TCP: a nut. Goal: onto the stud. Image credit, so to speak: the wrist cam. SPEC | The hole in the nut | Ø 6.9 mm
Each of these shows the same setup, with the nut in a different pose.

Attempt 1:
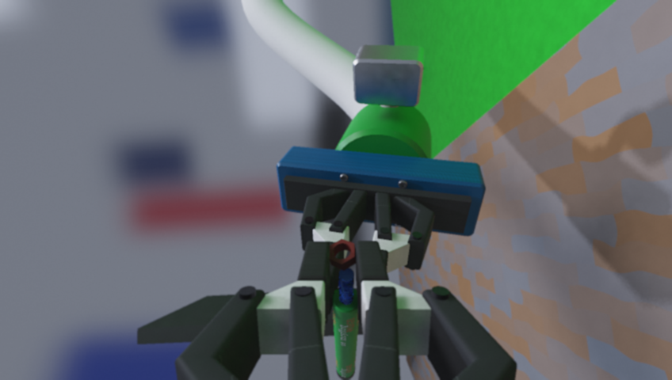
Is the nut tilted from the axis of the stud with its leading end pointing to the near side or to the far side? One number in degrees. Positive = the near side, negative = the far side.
-0.7
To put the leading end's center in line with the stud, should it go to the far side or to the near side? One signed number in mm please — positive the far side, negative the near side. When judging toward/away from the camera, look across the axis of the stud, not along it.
-6.2
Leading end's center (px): [343, 258]
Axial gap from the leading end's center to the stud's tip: 0.9 mm

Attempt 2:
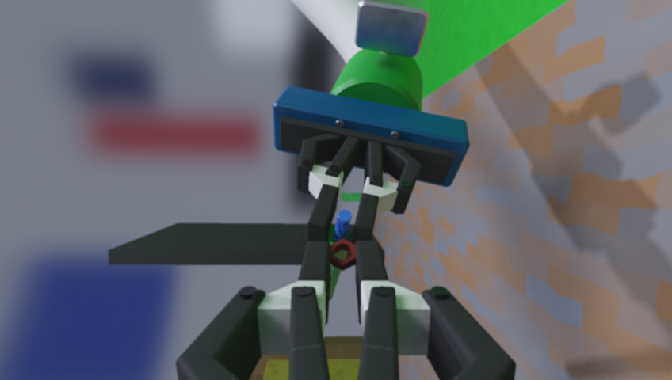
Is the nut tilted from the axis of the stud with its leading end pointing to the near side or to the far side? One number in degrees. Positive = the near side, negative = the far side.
7.2
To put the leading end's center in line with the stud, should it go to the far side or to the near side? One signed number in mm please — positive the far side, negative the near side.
18.9
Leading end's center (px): [342, 258]
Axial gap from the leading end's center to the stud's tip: 1.1 mm

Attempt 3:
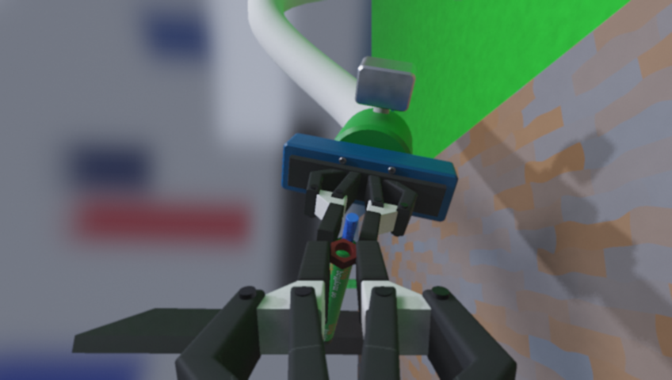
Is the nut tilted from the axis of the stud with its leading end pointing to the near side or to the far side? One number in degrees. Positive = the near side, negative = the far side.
-1.6
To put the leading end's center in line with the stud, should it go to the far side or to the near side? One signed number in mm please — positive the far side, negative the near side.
28.3
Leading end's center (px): [341, 257]
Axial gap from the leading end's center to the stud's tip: 5.9 mm

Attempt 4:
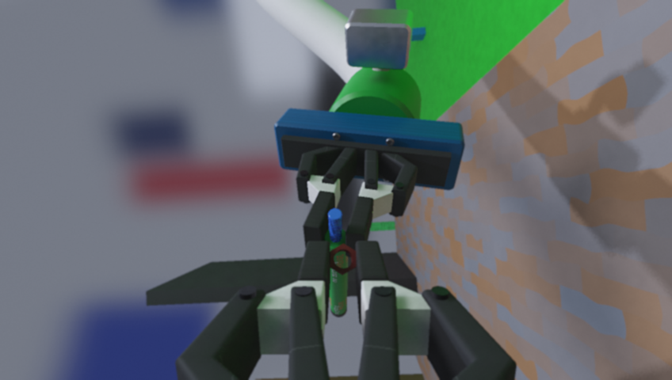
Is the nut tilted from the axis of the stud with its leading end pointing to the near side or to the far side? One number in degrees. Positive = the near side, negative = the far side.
-18.6
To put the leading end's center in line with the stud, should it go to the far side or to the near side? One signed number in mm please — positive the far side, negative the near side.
23.4
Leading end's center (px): [342, 260]
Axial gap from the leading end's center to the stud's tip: 2.7 mm

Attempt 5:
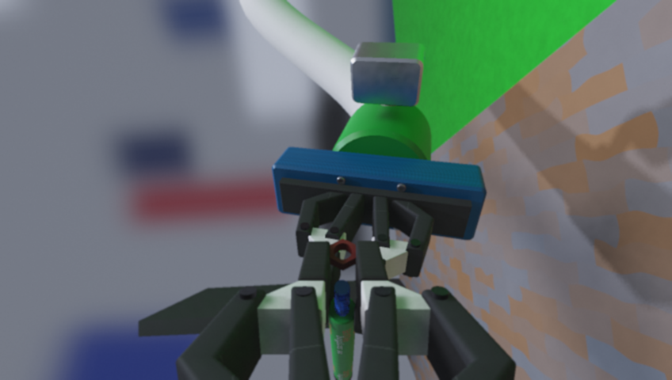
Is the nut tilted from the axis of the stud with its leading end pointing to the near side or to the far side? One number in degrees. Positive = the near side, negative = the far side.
0.6
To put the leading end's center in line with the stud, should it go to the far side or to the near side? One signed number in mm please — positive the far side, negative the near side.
-11.6
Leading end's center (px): [342, 258]
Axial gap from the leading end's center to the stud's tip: 0.2 mm

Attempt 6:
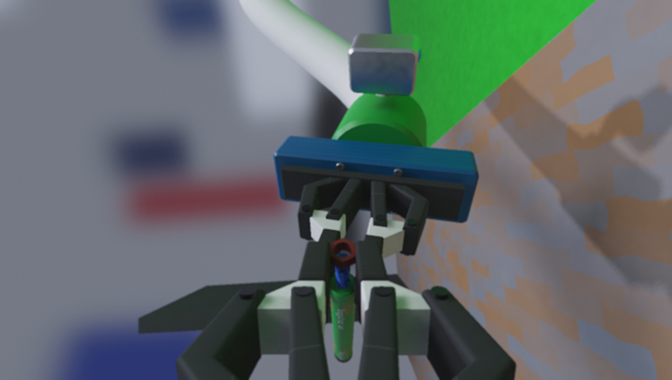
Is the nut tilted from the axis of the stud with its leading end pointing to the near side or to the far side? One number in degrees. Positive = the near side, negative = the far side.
5.7
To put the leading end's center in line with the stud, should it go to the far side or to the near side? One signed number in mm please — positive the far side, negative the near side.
-0.3
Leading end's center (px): [342, 257]
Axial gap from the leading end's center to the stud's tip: 0.7 mm

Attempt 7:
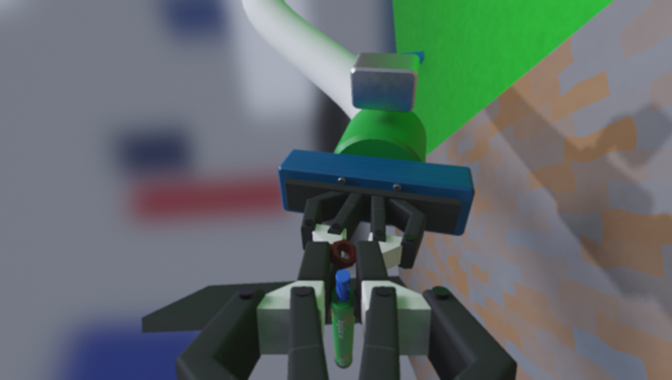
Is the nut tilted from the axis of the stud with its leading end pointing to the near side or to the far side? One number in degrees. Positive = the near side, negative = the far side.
4.7
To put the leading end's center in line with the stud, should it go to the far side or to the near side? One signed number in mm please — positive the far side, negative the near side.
-1.1
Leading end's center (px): [340, 258]
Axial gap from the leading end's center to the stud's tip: 12.2 mm

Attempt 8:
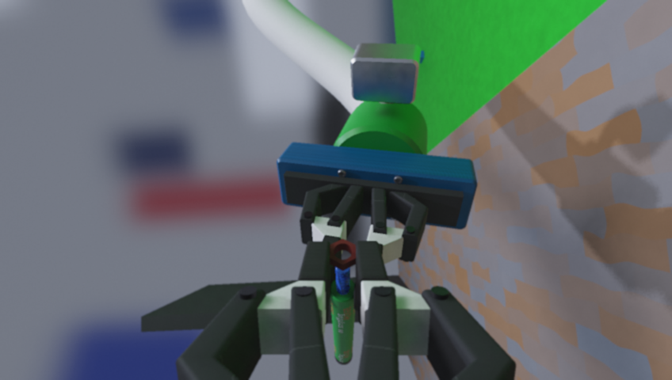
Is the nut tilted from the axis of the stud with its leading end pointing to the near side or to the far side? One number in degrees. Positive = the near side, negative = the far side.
0.0
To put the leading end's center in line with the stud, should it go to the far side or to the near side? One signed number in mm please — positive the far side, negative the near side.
0.0
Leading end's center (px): [342, 258]
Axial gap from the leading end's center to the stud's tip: 6.6 mm
